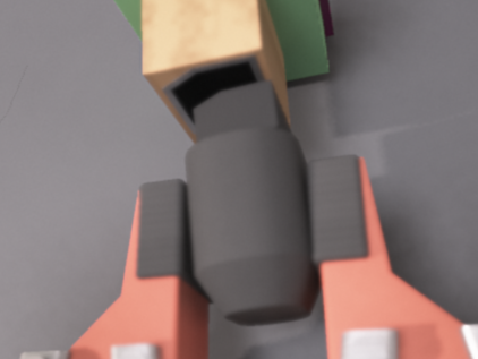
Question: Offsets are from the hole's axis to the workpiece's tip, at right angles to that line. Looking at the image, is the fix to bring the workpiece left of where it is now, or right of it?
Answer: The fix is to bring it left.
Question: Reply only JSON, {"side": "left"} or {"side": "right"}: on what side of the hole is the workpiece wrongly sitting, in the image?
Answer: {"side": "right"}
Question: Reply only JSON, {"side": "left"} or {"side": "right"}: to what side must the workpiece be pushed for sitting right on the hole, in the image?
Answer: {"side": "left"}
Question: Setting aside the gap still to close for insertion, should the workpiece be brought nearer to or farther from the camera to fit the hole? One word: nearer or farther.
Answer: nearer
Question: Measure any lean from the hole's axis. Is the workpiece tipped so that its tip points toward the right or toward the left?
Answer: Its tip points toward the left.
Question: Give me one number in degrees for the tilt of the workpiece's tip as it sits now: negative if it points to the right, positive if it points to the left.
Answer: +3°
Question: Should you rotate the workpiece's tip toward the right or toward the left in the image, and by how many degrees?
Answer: Toward the right, 3°
